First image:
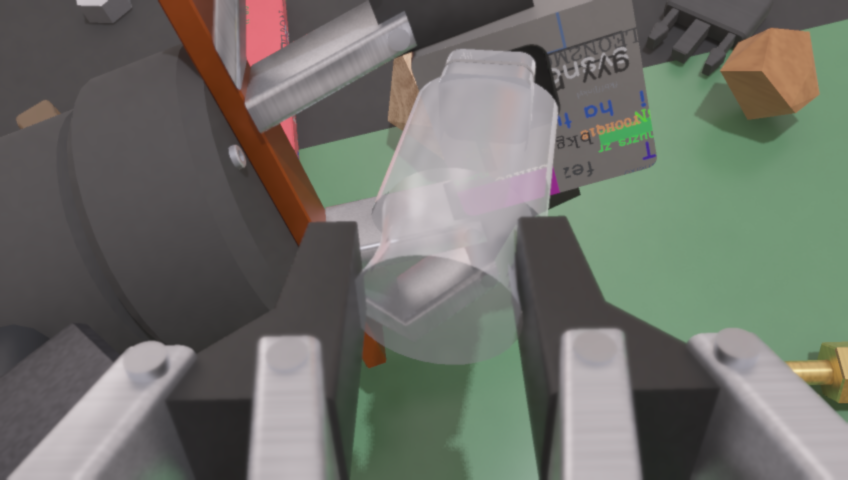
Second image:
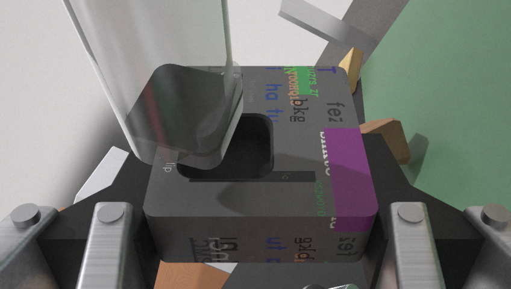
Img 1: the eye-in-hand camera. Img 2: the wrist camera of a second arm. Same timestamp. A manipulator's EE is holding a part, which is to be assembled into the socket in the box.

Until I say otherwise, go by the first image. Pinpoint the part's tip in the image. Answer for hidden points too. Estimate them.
(490, 88)

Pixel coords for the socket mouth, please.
(510, 94)

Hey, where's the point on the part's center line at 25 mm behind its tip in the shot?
(473, 158)

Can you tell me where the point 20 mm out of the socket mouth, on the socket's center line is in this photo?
(520, 140)

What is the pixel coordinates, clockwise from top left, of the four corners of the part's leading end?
(450, 48), (534, 53), (529, 126), (451, 121)

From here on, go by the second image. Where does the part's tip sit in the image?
(190, 126)

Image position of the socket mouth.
(227, 143)

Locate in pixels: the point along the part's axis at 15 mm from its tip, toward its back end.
(176, 70)

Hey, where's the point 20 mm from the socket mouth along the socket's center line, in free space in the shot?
(220, 61)

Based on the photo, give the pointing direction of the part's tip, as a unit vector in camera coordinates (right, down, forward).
[0.00, 0.55, 0.84]

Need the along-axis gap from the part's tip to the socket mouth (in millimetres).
7.8

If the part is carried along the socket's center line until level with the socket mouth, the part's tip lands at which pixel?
(194, 154)

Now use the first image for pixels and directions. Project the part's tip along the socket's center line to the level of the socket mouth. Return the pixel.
(487, 72)

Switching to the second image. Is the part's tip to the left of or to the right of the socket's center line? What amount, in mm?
6.8 mm left

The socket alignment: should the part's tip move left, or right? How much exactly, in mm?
6.8 mm right

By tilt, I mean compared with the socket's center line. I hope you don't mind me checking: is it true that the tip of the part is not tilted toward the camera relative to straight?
Yes

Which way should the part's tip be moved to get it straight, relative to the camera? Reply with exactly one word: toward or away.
toward

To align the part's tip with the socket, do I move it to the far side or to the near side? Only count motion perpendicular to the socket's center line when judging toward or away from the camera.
Far side

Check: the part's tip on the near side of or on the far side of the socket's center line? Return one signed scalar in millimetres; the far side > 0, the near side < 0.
-2.1

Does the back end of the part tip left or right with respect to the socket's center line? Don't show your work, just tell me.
Left

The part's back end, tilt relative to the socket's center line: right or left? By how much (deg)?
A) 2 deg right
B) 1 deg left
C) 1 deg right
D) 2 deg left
D

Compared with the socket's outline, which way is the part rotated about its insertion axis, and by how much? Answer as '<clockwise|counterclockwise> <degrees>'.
clockwise 17

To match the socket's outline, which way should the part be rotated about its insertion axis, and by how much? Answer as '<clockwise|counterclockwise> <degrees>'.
counterclockwise 17
